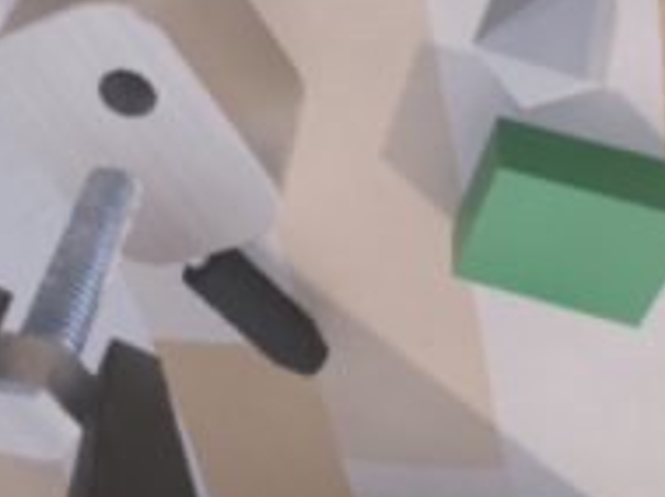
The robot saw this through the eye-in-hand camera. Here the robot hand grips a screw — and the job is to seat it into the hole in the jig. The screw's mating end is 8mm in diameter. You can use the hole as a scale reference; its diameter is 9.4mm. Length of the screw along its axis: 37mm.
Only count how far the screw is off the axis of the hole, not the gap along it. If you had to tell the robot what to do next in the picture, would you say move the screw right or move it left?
I'd say move it left.
